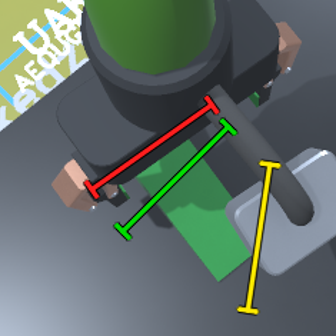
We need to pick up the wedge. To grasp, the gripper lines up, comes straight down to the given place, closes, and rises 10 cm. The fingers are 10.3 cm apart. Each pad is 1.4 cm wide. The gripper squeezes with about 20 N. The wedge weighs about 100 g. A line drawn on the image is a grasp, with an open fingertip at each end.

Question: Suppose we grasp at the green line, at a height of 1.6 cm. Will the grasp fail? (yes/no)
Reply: no
